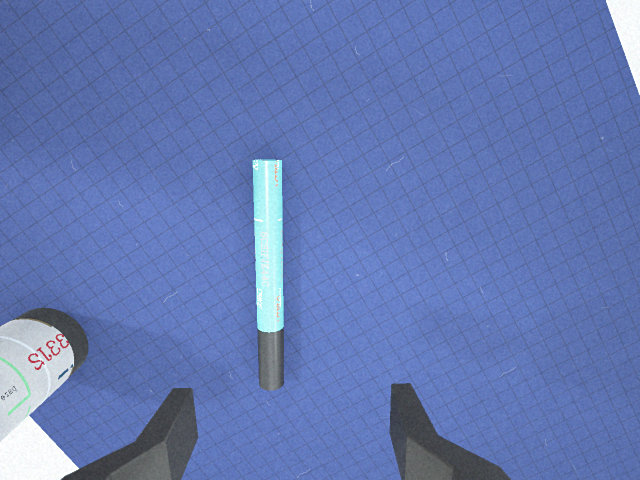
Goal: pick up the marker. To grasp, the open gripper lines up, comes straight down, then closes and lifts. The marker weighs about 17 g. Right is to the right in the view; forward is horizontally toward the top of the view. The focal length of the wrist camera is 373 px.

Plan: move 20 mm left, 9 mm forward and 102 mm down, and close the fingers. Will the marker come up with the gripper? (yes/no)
yes
